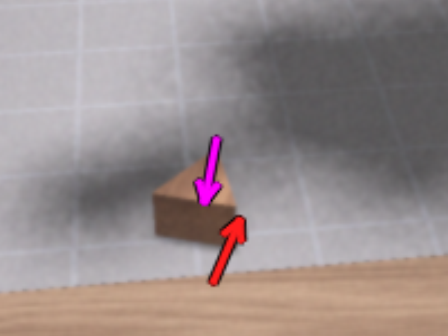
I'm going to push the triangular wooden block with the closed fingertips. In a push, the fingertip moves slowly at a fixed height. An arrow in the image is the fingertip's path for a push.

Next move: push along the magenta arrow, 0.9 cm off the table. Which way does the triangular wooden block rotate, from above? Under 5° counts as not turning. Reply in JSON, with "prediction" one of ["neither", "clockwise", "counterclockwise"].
{"prediction": "clockwise"}
